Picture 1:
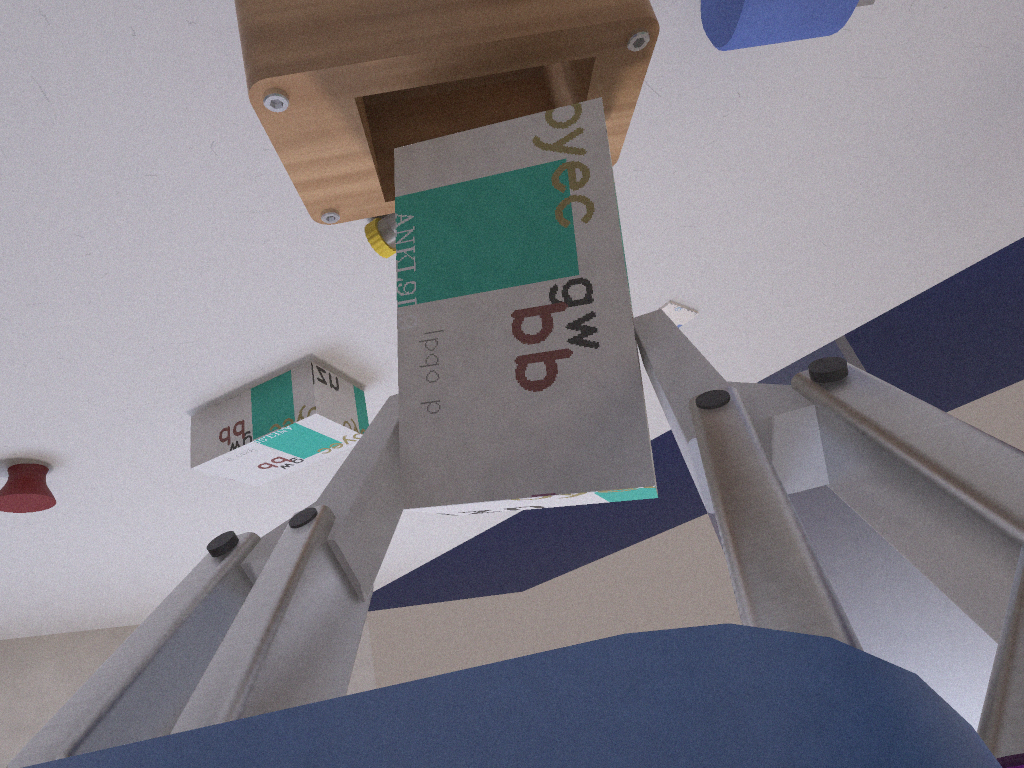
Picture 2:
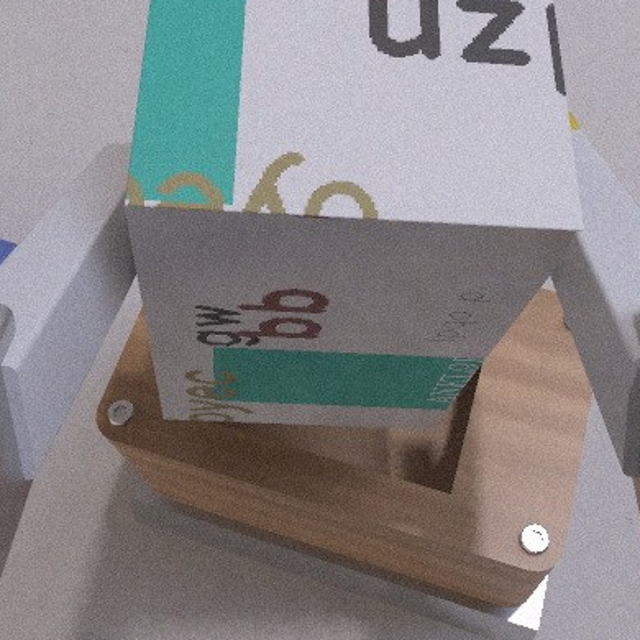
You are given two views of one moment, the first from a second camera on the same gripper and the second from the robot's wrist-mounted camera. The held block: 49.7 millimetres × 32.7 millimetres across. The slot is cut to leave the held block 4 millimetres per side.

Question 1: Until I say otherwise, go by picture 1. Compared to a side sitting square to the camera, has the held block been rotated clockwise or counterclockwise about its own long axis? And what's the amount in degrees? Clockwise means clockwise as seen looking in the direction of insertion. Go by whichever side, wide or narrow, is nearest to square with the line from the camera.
12 degrees counterclockwise
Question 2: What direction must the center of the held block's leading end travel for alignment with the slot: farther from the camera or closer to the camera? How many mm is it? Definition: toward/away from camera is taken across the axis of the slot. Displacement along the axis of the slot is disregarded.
2 mm farther
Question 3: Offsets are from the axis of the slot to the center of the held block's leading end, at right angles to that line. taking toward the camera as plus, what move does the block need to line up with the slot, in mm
-2 mm
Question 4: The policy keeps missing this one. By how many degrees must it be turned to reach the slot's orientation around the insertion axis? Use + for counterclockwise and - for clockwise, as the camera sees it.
-17°
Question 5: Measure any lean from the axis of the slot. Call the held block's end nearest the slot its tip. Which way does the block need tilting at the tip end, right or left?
Left
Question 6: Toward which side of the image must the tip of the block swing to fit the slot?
Left
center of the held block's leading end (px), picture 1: (511, 166)
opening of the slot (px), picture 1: (479, 137)
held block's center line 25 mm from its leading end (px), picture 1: (518, 254)
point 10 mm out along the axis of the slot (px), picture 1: (487, 168)
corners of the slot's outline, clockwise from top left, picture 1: (354, 97), (595, 56), (572, 166), (385, 202)
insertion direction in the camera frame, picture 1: [-0.24, -0.93, 0.27]
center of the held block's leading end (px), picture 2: (300, 340)
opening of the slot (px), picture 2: (336, 356)
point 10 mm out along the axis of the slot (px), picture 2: (333, 337)
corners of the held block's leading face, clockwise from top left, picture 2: (178, 256), (423, 269), (430, 429), (163, 419)
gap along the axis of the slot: 13 mm
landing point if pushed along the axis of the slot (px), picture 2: (306, 364)
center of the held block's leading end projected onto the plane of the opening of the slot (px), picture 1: (499, 124)
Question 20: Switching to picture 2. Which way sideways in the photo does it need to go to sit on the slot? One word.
right
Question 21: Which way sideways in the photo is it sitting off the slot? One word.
left
